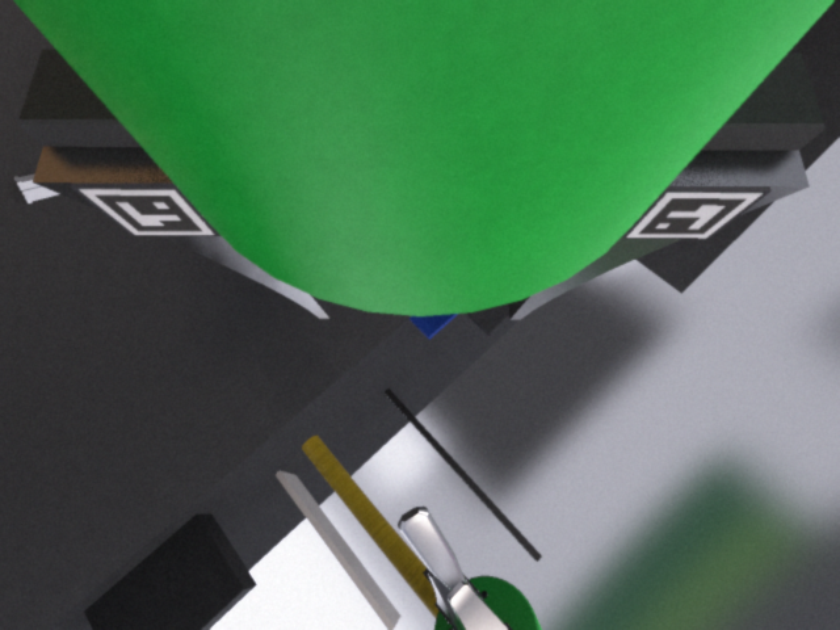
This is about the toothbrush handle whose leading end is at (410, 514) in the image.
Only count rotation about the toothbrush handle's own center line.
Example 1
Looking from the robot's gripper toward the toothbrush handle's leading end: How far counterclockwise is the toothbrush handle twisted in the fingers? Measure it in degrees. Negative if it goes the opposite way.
+15
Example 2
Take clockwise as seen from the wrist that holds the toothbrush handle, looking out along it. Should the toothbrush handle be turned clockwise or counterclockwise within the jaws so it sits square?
clockwise
